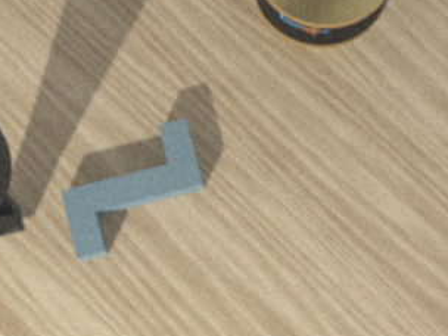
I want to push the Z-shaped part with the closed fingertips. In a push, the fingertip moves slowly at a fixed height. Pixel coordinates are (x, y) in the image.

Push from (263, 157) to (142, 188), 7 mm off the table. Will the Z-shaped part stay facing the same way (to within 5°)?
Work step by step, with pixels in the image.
In the image, it goes mostly left.
The center of mass is at (133, 190).
The push's line passes through the center of mass.
Pushing left, through the center of mass, slides it with almost no turn.
Answer: Yes.
